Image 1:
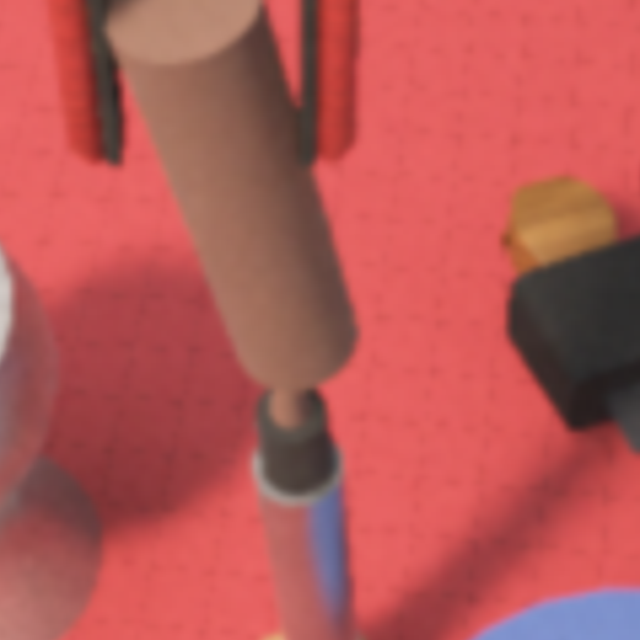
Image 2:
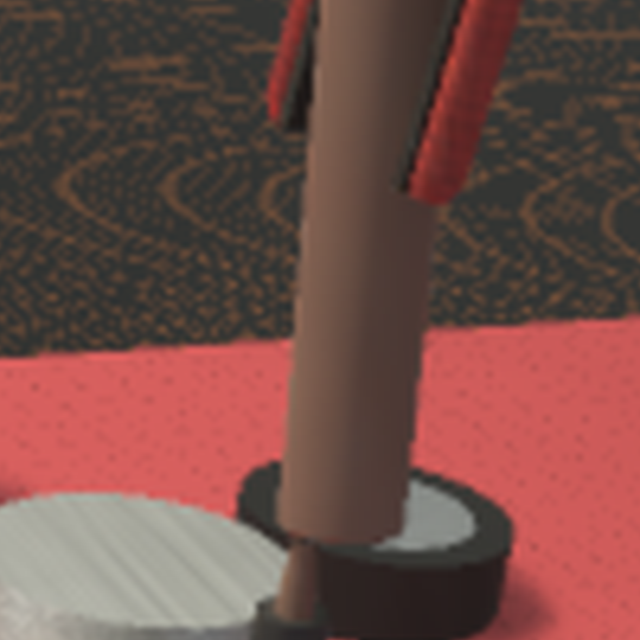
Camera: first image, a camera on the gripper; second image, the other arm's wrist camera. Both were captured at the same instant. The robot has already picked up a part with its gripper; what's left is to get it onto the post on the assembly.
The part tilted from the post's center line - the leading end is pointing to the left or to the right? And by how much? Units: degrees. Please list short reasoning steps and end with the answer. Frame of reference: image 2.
Leading end at (340, 526)
30 mm back along its center line: (371, 206)
If it were straight, that would be at (397, 215)
The difference has a component of 27.5 px to the left
At about 10.91 px/mm, that's 27.5 / 10.91 = 2.5 mm
Its top leans asin(2.5 / 30) = 5° that way, so its leading end points to the right
=> 5 degrees right
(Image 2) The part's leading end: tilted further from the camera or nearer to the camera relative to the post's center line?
nearer
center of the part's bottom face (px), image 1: (298, 339)
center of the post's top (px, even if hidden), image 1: (287, 373)
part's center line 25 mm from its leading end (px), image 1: (249, 195)
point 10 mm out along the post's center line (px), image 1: (280, 320)
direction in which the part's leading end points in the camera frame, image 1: [0.17, 0.40, 0.90]
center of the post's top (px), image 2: (306, 539)
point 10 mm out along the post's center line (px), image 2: (323, 440)
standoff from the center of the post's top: 1.3 mm
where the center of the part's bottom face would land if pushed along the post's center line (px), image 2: (338, 539)
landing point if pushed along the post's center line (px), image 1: (299, 346)
